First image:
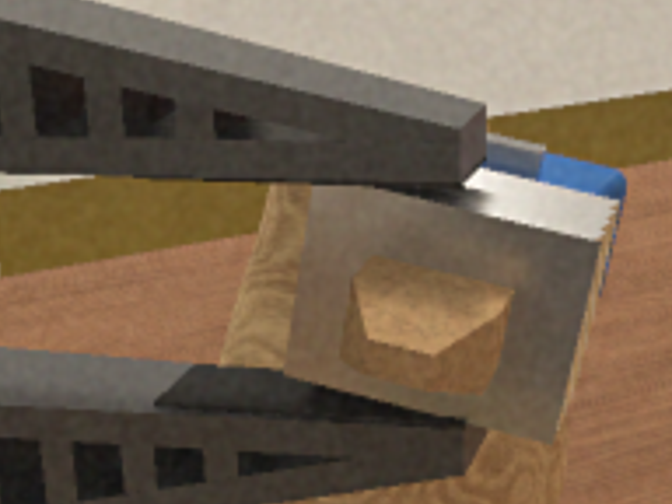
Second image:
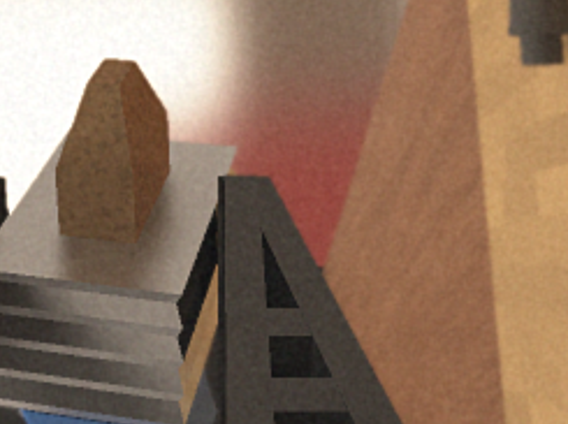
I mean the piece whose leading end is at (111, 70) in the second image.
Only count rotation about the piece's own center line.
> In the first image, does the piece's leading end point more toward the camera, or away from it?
Toward
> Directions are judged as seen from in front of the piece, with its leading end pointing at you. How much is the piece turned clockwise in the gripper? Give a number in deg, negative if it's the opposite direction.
12
